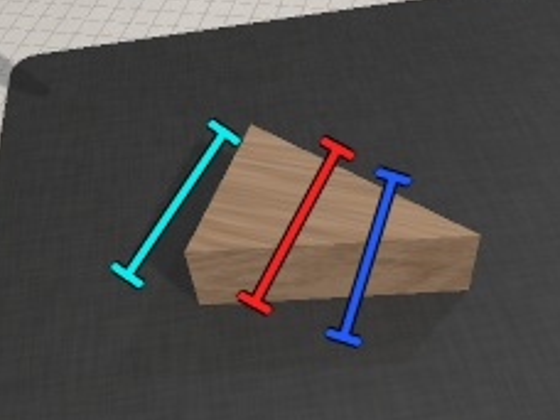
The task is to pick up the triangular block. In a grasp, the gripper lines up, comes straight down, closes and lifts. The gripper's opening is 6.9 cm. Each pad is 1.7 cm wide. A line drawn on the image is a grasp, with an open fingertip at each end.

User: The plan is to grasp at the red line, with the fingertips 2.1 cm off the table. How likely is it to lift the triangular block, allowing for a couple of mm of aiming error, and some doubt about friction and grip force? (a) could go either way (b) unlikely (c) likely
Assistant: c
